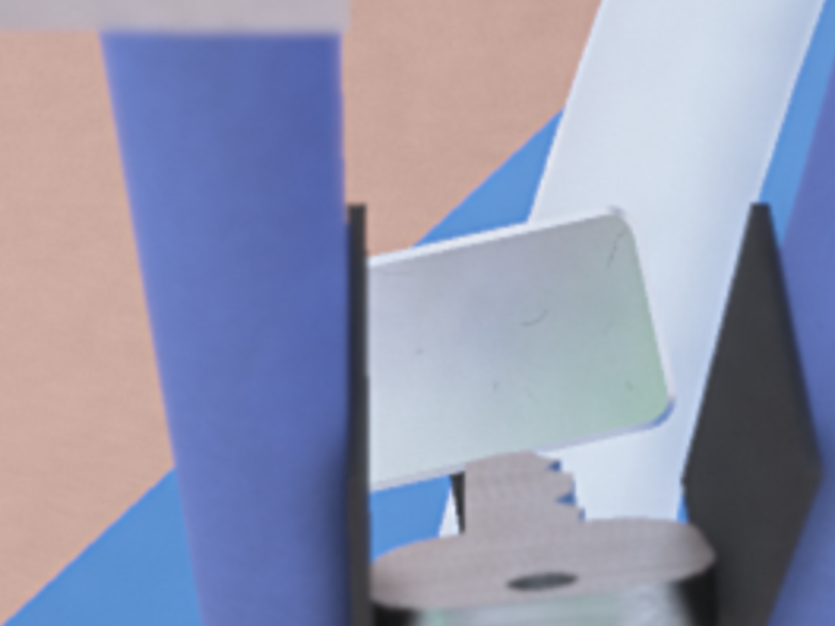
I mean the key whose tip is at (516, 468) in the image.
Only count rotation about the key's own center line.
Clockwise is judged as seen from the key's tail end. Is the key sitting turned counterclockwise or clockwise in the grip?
Counterclockwise
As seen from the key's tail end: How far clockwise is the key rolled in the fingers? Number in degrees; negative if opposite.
-6
